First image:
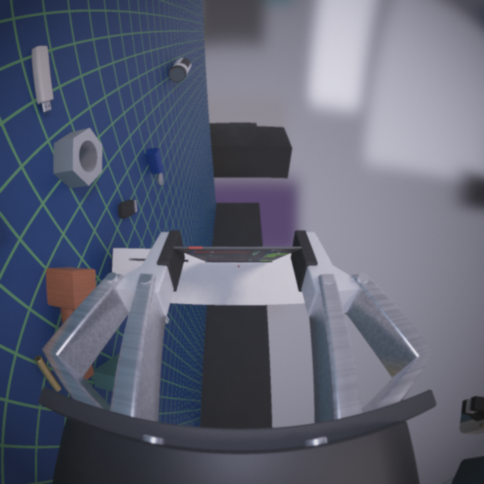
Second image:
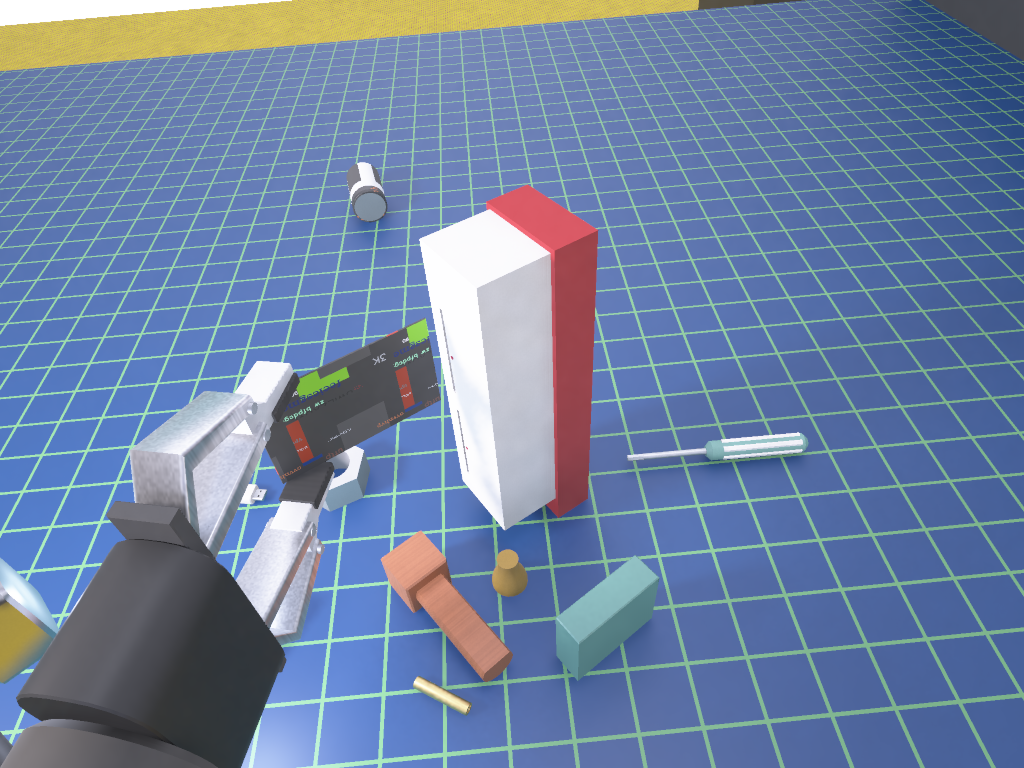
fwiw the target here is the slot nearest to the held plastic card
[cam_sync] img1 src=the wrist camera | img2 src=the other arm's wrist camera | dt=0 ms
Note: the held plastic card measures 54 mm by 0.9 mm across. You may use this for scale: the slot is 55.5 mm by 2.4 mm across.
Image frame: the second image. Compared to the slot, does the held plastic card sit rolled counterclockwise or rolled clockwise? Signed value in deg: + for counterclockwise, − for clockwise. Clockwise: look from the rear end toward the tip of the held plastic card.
0
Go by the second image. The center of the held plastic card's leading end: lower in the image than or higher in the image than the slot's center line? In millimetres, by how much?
Lower, 0.1 mm
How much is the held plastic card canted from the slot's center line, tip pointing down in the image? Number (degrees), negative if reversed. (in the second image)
0
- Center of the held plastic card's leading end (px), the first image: (238, 260)
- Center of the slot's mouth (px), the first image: (238, 261)
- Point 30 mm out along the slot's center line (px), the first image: (238, 258)
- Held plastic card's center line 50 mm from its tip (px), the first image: (237, 255)
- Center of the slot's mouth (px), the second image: (448, 353)
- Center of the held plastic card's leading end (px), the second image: (433, 360)
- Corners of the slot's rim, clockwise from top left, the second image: (439, 307), (442, 310), (456, 393), (453, 391)
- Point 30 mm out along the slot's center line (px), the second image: (394, 380)
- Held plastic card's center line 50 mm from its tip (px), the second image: (339, 408)
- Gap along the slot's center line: 8.3 mm
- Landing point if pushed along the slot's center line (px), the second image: (448, 353)
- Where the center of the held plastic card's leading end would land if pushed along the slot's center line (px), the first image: (238, 261)
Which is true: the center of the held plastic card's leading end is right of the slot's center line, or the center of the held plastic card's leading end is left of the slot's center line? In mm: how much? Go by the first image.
Left, 0.3 mm
